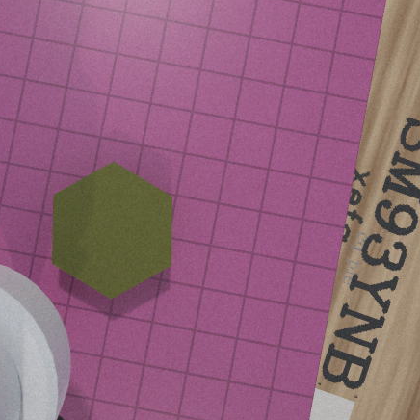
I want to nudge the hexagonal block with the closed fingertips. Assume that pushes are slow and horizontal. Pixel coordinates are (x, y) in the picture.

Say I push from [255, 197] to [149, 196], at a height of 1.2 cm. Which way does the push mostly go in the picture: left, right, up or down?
left

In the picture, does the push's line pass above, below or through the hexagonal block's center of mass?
Above it

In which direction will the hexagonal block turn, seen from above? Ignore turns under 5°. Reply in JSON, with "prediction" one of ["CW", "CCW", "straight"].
{"prediction": "CCW"}
